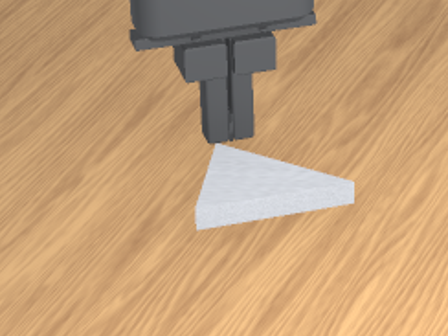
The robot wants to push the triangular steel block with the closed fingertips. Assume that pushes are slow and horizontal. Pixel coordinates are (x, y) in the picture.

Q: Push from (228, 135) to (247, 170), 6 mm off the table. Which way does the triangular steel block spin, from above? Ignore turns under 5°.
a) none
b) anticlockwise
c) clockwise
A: b
